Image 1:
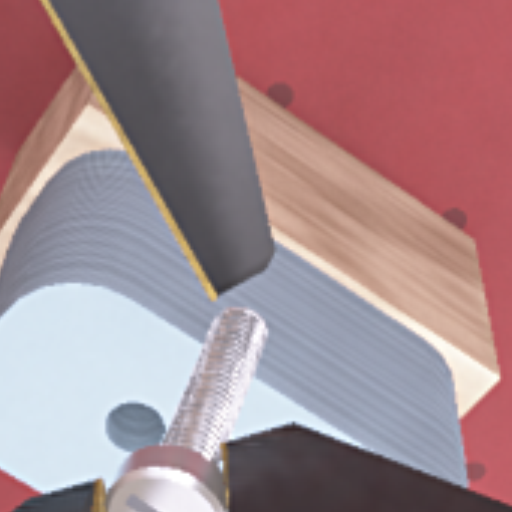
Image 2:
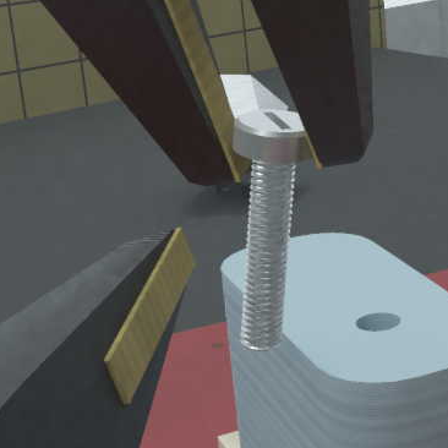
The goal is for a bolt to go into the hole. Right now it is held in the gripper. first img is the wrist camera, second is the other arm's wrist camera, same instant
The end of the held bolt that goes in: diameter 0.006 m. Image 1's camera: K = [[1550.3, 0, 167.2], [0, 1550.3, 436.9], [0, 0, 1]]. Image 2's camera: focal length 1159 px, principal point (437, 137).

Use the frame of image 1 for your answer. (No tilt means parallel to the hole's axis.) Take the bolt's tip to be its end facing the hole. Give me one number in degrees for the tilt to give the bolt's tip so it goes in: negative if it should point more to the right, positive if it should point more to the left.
+9°

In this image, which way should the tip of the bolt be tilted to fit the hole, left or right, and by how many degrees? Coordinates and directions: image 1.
Left, 9 degrees

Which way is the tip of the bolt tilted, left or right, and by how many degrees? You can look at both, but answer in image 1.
Right, 9 degrees

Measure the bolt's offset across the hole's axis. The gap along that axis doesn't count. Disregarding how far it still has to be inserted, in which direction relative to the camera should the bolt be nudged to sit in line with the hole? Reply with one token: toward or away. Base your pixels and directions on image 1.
away

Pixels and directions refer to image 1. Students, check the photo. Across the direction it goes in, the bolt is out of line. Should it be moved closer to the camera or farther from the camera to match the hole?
Farther

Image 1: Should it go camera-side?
No.

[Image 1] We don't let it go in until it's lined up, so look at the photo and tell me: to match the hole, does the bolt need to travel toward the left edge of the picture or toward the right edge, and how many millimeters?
Toward the left edge, 10.0 mm

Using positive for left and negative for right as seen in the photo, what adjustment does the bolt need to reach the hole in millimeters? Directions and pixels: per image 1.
+10.0 mm

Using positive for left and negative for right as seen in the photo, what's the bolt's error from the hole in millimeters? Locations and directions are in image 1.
-10.0 mm

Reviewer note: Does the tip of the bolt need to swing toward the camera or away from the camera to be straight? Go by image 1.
The tip needs to swing 3° away from the camera.

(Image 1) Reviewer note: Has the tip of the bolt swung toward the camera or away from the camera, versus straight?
The tip has swung 3° toward the camera.

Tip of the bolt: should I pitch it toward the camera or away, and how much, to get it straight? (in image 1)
Away, 3°
